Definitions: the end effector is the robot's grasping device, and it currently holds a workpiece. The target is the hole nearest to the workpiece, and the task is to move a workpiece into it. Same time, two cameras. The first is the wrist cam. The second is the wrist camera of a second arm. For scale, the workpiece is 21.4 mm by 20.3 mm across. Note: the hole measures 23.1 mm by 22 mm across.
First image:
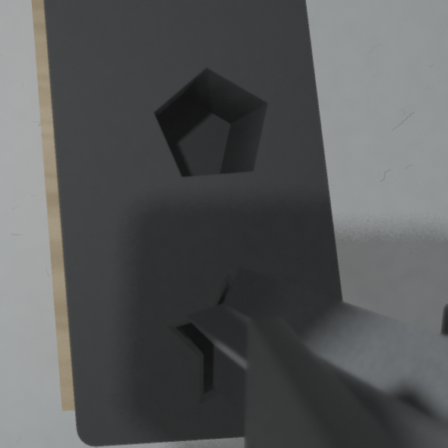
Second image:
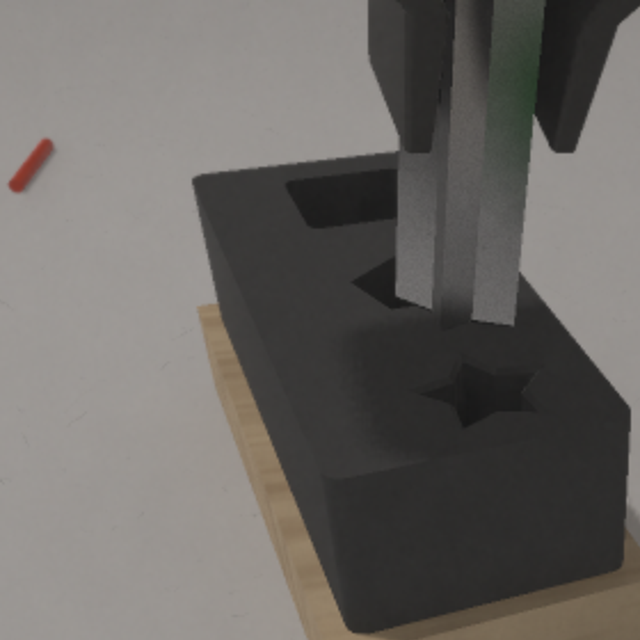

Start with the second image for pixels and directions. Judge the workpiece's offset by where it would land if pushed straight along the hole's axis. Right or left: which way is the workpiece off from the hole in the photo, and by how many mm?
Left, 3.4 mm

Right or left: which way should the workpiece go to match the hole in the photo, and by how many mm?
Right, 3.4 mm

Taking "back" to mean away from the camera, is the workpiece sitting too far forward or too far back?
too far back

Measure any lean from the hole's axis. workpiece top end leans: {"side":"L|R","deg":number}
{"side":"R","deg":6}
